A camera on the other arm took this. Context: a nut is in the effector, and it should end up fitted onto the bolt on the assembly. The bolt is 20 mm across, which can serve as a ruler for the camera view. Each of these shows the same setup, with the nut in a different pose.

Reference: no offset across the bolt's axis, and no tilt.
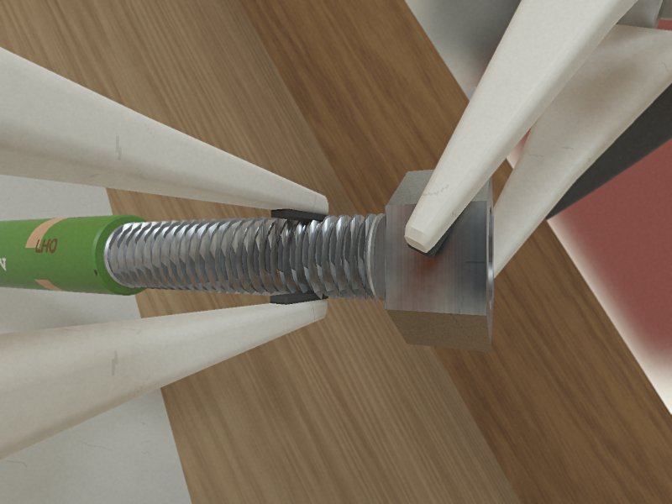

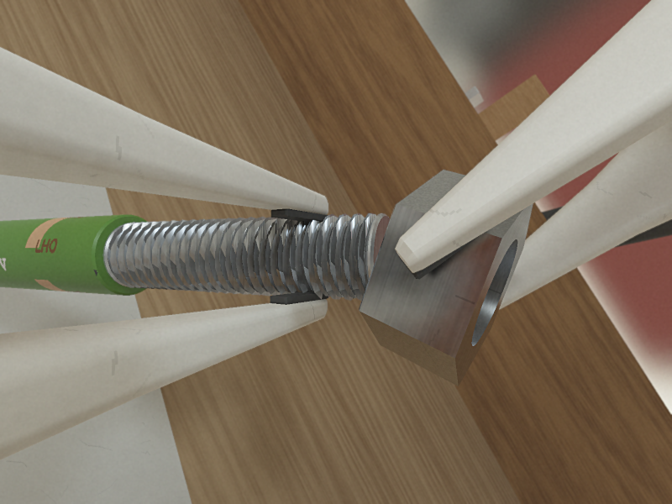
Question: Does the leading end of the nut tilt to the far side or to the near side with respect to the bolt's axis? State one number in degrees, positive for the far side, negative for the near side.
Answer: 6.8
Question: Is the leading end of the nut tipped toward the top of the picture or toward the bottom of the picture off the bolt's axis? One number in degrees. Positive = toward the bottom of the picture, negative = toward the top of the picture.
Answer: -19.9
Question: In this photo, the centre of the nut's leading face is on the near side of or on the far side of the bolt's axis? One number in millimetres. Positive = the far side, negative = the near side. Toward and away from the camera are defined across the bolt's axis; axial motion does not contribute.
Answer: -6.4
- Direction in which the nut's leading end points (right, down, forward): [-0.81, -0.34, 0.49]

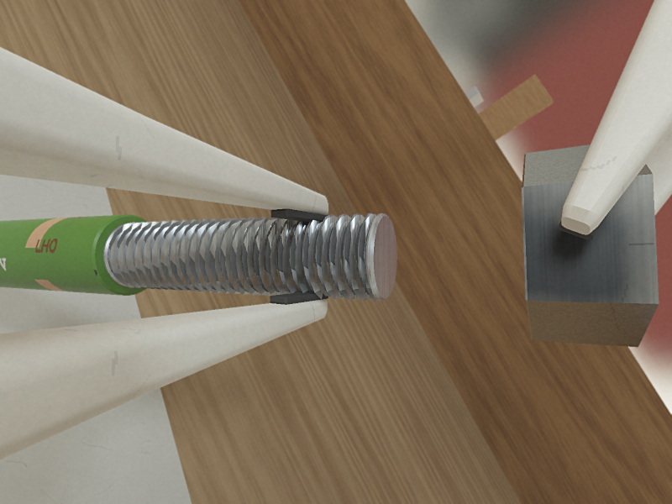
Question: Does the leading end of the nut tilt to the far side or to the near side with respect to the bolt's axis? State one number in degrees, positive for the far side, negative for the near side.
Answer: 4.2
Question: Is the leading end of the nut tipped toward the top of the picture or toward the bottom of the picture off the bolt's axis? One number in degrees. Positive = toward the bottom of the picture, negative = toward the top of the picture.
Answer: 1.9
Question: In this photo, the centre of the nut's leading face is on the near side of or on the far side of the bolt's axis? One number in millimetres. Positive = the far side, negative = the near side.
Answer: 3.0
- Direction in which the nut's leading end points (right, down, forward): [-0.88, 0.03, 0.47]

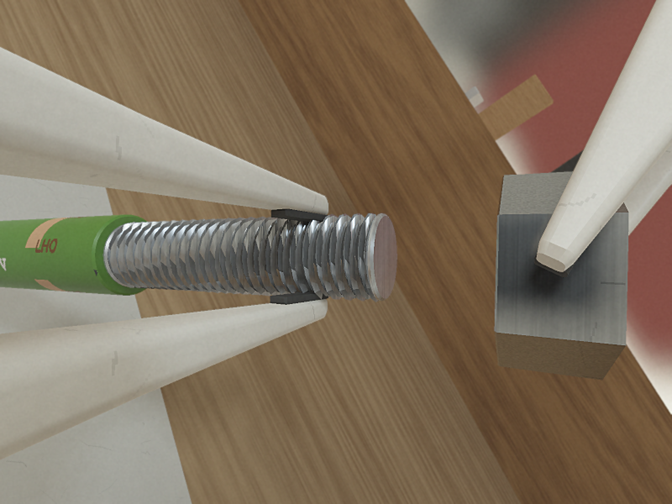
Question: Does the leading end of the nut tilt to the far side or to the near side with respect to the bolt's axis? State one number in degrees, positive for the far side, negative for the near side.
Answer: 1.1
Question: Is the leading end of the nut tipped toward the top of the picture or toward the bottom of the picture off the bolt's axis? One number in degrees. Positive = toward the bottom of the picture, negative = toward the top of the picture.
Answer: -1.2
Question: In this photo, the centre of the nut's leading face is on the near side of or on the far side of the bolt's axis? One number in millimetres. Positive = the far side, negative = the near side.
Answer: -0.8
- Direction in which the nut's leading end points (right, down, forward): [-0.91, -0.02, 0.42]

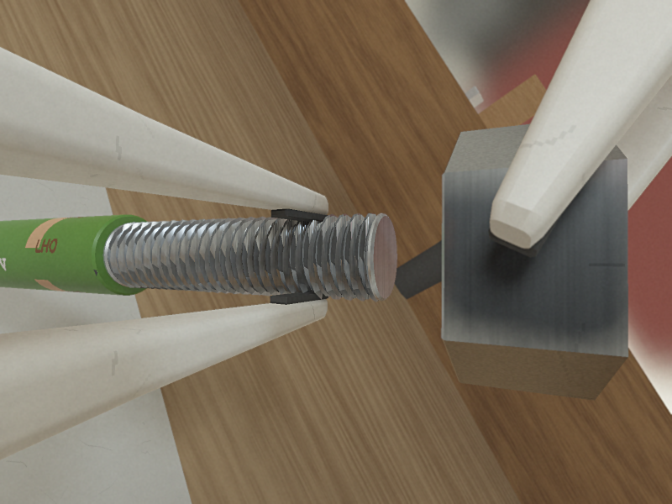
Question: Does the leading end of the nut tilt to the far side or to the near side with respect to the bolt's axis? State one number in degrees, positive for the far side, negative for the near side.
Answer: 0.0
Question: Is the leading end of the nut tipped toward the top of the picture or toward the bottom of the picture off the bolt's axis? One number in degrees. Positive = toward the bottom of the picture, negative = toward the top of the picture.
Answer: 0.0
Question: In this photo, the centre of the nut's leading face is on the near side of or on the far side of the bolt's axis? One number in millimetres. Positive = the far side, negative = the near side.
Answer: -23.2
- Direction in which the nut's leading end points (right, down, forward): [-0.91, 0.00, 0.40]

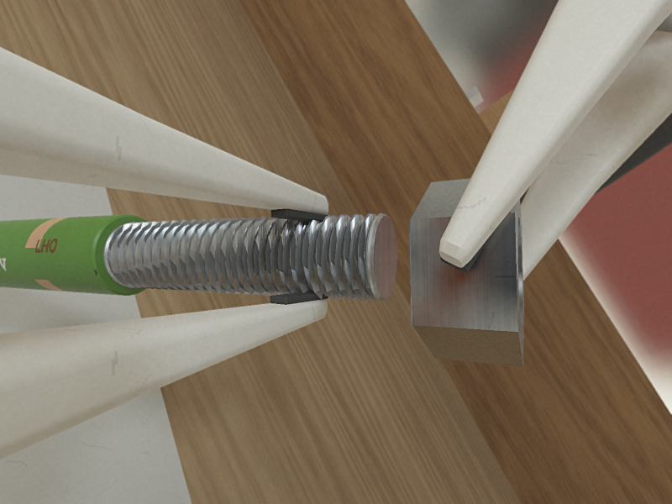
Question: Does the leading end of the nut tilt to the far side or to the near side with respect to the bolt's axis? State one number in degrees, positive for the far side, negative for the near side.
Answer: 3.3
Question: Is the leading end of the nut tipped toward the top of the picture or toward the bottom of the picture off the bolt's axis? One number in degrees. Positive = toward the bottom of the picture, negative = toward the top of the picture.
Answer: 1.4
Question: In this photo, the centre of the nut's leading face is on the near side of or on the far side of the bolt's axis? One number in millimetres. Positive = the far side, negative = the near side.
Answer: 0.7
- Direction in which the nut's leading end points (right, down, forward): [-0.89, 0.03, 0.46]

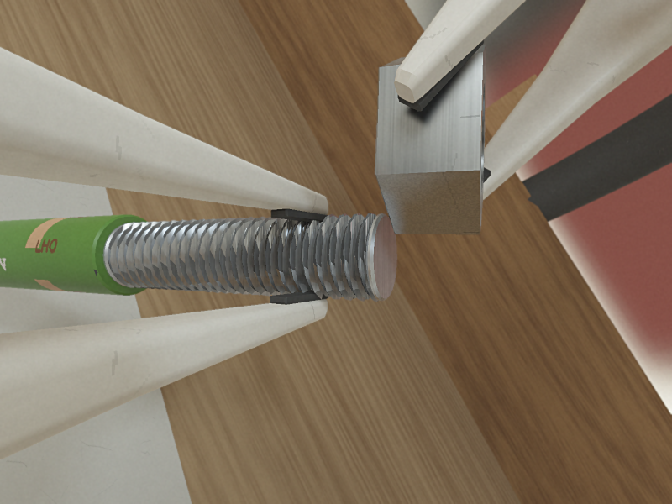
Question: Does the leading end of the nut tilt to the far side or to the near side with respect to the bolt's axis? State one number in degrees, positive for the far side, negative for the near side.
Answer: -2.2
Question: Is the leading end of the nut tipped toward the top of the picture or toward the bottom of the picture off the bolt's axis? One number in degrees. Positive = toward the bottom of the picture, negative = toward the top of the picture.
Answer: -1.7
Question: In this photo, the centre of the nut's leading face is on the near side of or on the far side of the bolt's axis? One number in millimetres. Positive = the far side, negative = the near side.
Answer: 0.0
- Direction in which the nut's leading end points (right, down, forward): [-0.93, -0.03, 0.37]

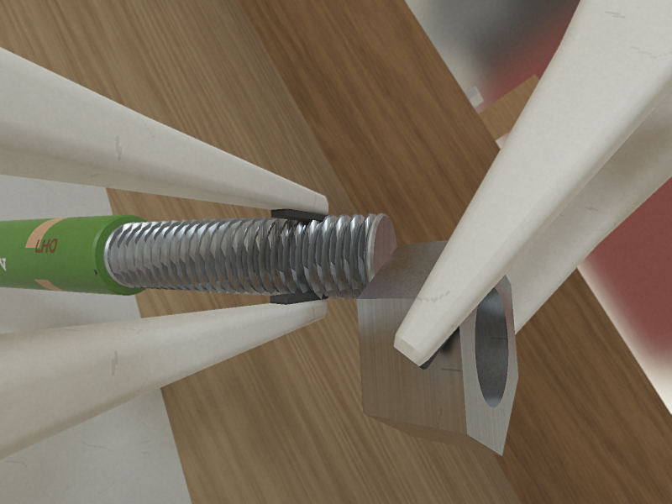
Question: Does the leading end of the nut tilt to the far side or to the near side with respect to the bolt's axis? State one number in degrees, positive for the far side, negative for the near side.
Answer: 12.9
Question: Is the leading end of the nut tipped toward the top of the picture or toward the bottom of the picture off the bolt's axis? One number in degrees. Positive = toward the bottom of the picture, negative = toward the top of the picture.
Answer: 3.0
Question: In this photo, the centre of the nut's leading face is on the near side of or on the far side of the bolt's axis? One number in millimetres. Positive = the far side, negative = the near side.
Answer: -5.8
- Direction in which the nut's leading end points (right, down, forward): [-0.80, 0.08, 0.59]
